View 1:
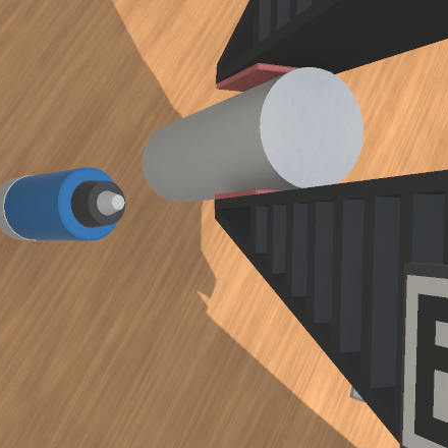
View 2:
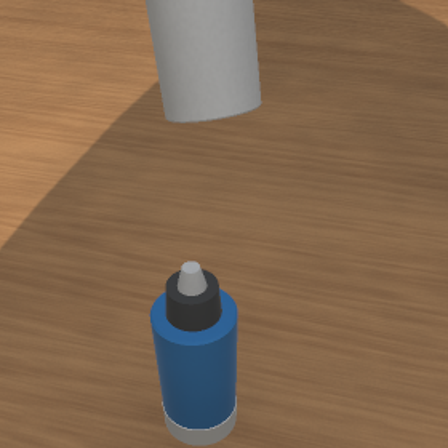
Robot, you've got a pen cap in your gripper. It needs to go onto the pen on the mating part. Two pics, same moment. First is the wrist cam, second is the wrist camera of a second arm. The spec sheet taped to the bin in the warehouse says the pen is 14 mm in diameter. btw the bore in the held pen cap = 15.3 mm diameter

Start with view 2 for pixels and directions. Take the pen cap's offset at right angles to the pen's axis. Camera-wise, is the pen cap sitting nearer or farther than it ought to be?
farther
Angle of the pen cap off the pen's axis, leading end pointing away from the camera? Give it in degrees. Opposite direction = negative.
-17.5
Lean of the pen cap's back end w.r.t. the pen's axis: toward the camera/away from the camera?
Away
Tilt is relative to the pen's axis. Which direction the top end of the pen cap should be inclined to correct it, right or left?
It should be inclined to the right.
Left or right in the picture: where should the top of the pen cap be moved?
Right
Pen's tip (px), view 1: (118,202)
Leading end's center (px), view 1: (179,163)
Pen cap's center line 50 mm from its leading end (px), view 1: (292,134)
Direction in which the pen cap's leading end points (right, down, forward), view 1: [-0.37, -0.05, 0.93]
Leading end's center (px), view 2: (213,111)
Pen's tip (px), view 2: (190,267)
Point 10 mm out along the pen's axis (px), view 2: (188,230)
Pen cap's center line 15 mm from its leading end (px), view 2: (201,18)
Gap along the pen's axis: 31.9 mm
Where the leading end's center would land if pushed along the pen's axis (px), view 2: (216,247)
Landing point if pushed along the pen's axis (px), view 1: (104,173)
